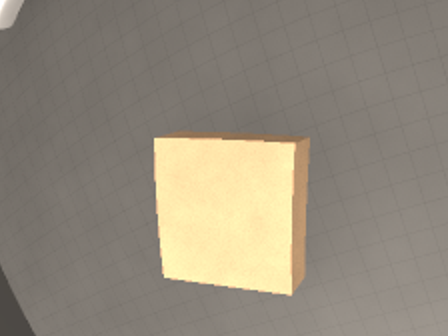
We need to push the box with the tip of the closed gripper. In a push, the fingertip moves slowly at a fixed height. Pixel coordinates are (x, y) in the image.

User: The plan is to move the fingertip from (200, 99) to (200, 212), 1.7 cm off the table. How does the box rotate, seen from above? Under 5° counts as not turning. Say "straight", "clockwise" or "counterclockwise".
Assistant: counterclockwise
